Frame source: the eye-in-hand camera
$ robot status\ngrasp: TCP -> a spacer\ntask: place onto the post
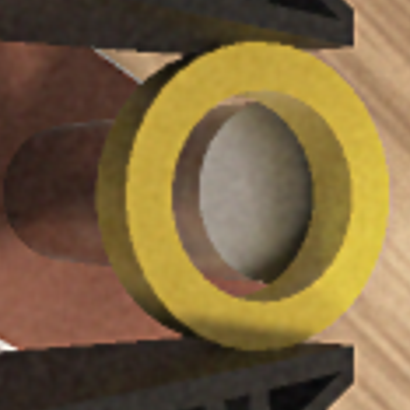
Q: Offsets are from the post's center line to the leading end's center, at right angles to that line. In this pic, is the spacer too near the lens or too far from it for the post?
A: Too near
